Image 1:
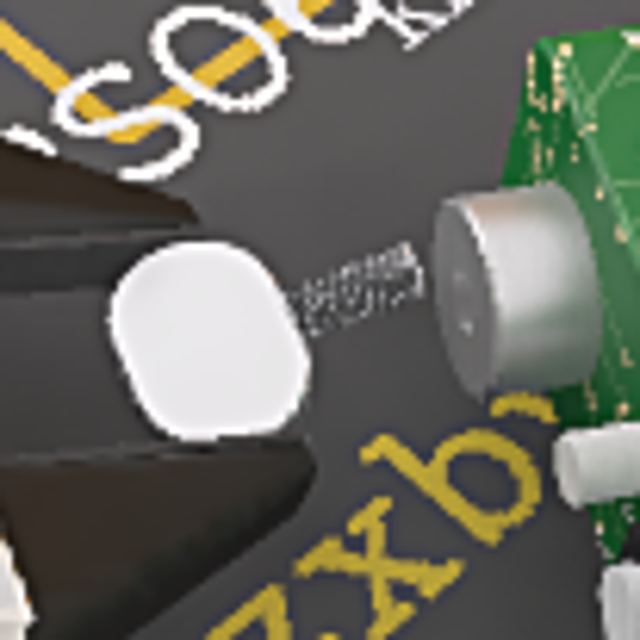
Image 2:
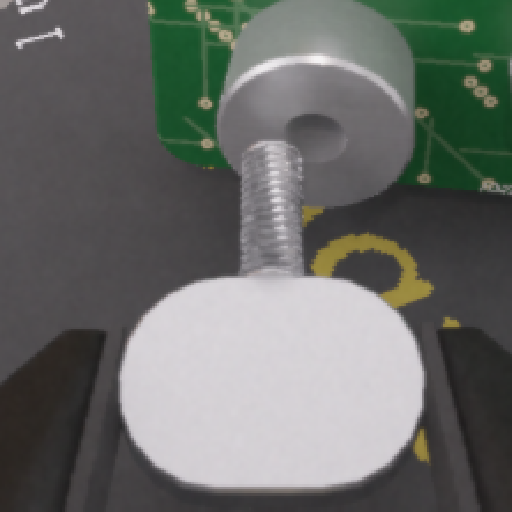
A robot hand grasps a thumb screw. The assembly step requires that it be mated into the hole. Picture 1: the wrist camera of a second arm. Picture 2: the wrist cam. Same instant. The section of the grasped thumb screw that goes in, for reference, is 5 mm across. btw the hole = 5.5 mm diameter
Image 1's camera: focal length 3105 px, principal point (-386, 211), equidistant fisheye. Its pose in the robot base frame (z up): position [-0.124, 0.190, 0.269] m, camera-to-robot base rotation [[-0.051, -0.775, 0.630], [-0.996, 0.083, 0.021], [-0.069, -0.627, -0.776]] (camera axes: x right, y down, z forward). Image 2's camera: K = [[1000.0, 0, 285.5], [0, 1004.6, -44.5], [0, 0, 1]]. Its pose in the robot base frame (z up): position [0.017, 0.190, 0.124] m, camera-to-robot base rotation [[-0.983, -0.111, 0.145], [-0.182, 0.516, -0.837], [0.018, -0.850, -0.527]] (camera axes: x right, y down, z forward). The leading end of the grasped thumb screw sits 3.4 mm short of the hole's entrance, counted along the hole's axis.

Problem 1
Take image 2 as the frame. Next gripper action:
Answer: Tilt the thumb screw's tail end 8° to the left and 11° nearer to the camera, pivoting on its tip. Shift the thumb screw 3 mm to the right. Then guide it straight in.
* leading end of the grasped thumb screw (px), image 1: (415, 270)
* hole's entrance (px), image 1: (463, 299)
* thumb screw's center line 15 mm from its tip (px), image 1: (249, 335)
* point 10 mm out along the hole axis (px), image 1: (348, 317)
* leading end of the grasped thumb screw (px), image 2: (271, 157)
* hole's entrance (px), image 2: (314, 138)
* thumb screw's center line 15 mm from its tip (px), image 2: (272, 333)
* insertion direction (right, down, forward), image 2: [0.10, -0.52, 0.85]
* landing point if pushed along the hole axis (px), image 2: (276, 129)
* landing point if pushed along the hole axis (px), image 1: (453, 264)
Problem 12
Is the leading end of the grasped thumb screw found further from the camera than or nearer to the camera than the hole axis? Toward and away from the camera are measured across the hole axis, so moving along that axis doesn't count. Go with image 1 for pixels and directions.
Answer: further
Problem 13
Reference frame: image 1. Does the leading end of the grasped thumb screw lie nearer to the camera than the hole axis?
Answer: no
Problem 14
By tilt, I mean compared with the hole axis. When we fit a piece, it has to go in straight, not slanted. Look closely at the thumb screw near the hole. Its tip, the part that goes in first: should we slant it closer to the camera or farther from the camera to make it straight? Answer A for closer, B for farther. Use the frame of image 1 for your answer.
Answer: B
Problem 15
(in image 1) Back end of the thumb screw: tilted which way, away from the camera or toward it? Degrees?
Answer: Away from the camera, 5°
